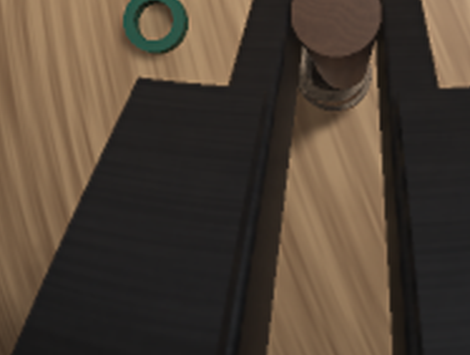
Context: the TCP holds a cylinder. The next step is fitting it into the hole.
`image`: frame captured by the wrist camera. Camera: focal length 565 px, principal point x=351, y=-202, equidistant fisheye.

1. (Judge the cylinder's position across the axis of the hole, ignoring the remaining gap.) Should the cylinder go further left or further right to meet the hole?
left
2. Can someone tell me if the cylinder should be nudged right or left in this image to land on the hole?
It should be nudged left.
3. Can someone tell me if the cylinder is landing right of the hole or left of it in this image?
It's landing right of it.
